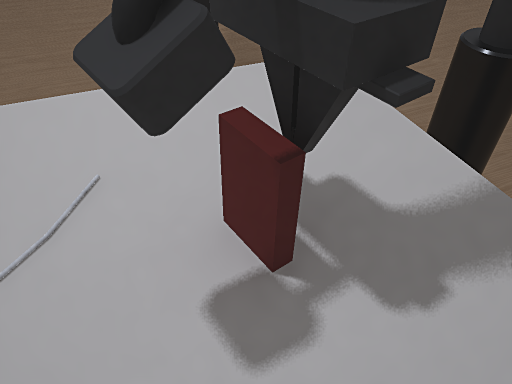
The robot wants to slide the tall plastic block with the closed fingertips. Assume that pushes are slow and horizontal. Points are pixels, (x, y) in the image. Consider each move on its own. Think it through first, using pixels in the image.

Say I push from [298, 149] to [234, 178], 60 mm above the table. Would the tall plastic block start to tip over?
Center of mass: [257, 192]
The push is 60 mm up, and the edge of the base is 8 mm past the center of mass.
Tipping takes table friction over about 0.1, and most tables have more.
Answer: Yes

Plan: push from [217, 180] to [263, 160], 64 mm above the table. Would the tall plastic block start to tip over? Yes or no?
Center of mass: [257, 192]
The push is 64 mm up, and the edge of the base is 8 mm past the center of mass.
Tipping takes table friction over about 0.1, and most tables have more.
Answer: Yes
